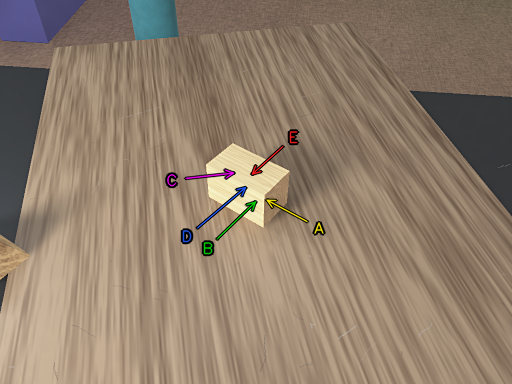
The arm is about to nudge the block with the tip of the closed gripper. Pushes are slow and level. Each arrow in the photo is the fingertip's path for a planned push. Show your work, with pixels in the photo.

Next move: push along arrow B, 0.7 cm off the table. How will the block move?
Center of mass: (247, 184)
Path: (217, 239) to (255, 202)
Looking along the push, its line passes 1.0 cm right of the center of mass.
Pushing on the right turns it counterclockwise.
Answer: It slides, and turns counterclockwise by about 30° (seen from above).
